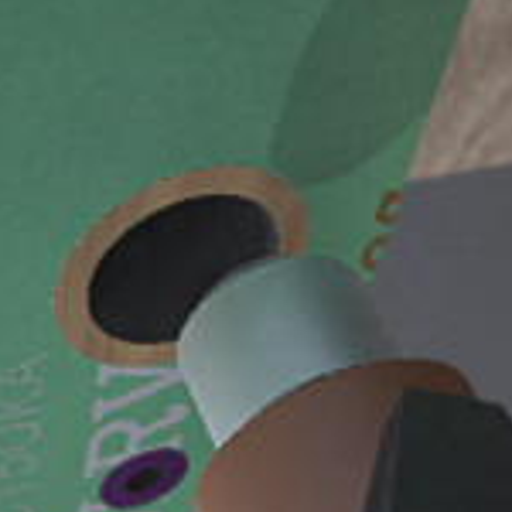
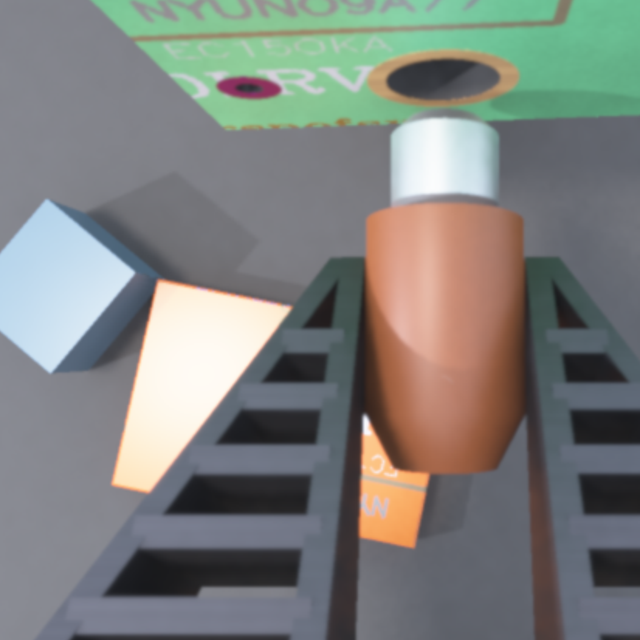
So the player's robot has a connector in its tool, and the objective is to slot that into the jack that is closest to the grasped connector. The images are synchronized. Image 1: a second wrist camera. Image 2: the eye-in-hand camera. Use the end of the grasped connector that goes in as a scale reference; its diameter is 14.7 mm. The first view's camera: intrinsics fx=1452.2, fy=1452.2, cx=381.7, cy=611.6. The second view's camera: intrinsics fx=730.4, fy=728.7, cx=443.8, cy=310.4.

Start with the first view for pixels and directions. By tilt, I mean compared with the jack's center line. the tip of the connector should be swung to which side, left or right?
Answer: left

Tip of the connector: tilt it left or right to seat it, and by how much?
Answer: Left by 3.2°

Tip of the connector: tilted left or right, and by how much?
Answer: Right by 3.2°

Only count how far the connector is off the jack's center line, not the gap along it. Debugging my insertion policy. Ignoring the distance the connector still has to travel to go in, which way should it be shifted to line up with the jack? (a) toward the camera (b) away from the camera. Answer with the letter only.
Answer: a

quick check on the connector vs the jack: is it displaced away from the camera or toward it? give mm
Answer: away from the camera, 2.0 mm

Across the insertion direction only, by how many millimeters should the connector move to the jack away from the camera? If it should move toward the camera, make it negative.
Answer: -2.0 mm

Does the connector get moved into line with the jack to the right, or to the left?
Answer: left
